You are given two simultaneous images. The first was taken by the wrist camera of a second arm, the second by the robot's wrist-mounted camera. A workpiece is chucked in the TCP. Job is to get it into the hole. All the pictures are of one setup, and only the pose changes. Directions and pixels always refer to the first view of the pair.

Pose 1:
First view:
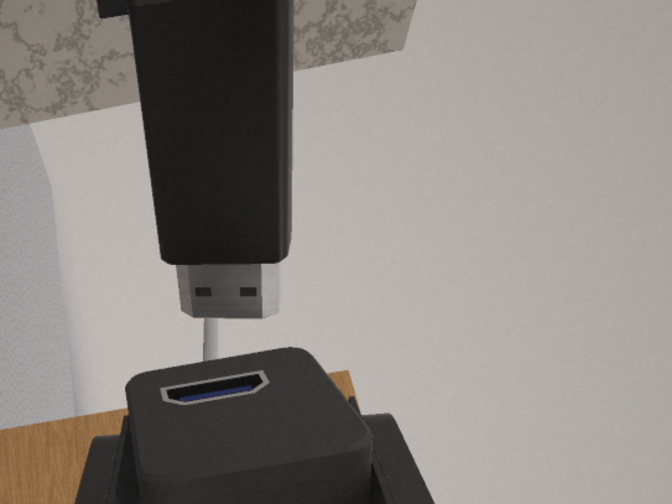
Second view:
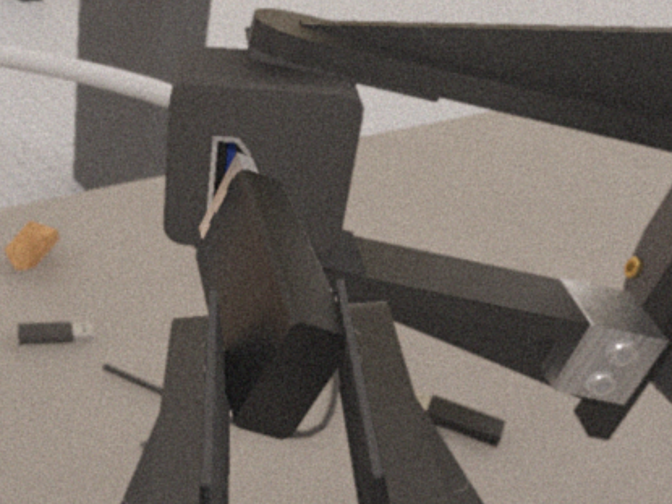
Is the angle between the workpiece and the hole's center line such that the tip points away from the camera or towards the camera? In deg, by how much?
8.6° away
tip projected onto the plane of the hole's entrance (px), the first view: [235, 385]

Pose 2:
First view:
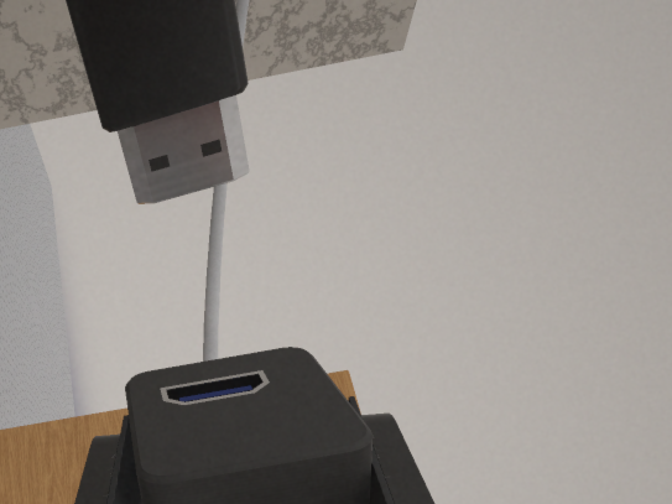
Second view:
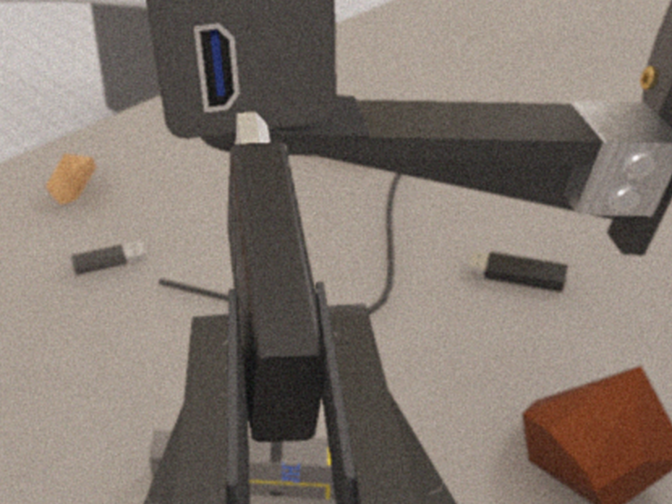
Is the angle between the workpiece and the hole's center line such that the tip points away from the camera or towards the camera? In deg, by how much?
2.7° away
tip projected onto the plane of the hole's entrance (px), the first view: [215, 402]

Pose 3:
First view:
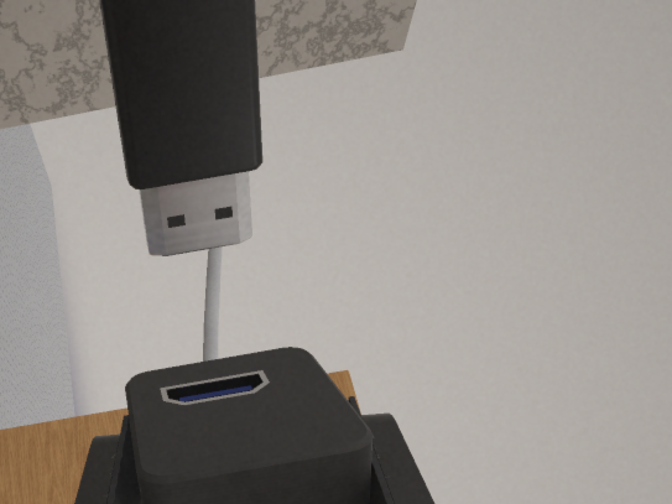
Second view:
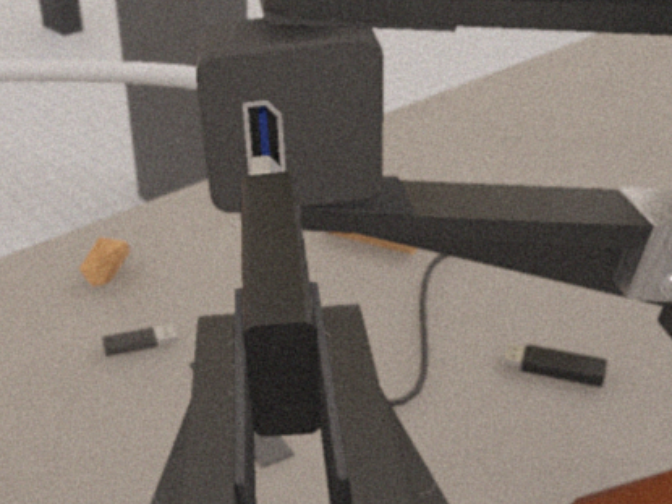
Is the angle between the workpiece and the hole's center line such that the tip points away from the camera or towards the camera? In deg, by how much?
0.0°
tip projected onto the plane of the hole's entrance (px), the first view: [215, 389]

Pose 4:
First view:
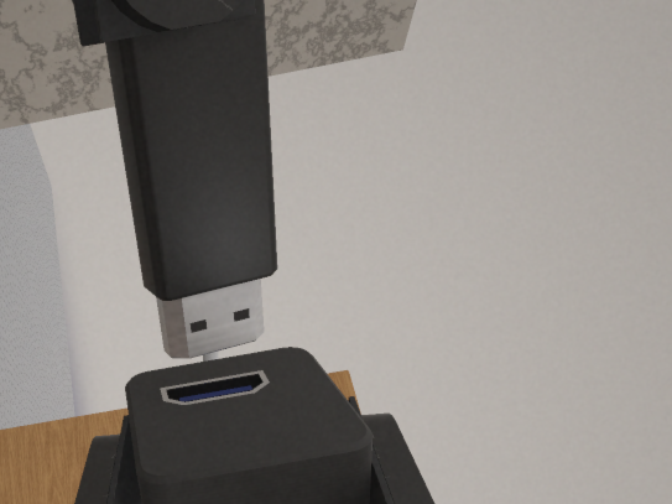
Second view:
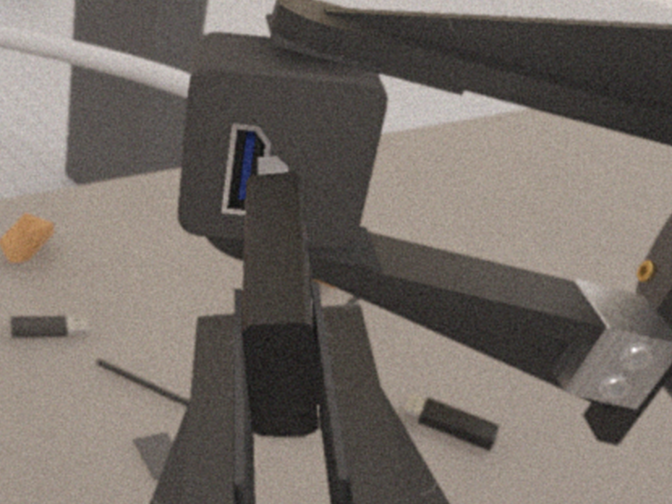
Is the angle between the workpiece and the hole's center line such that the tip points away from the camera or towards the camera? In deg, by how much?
1.5° towards
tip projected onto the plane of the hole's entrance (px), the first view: [222, 402]
